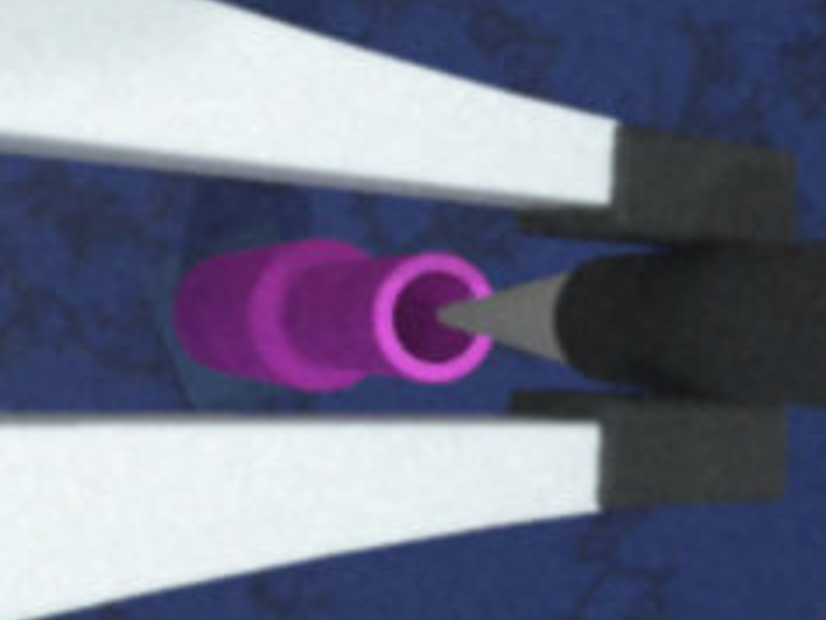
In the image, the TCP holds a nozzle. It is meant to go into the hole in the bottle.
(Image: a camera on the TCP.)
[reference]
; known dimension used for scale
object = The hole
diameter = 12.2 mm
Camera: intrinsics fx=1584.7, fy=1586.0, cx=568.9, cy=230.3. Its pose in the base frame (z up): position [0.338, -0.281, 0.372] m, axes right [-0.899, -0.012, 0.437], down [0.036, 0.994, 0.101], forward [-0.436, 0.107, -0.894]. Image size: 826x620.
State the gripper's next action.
It's lined up and straight, so slide it straight in.
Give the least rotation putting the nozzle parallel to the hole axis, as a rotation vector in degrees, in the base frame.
[0, 0, 0]
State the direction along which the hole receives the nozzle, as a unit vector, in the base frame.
[-0.05, 0.15, -0.99]
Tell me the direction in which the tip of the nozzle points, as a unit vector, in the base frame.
[-0.06, 0.14, -0.99]
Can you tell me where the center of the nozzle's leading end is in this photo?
[445, 314]
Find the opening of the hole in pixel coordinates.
[436, 317]
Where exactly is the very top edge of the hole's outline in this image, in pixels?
[438, 270]
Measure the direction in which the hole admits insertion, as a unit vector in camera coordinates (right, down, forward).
[-0.39, 0.04, 0.92]
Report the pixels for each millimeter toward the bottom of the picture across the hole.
7.7
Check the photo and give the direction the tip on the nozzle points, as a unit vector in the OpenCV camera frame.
[-0.38, 0.04, 0.92]
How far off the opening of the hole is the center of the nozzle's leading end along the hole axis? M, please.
0.0037 m
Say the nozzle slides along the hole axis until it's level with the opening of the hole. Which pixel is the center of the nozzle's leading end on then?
[437, 314]
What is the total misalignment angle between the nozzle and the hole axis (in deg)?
0°
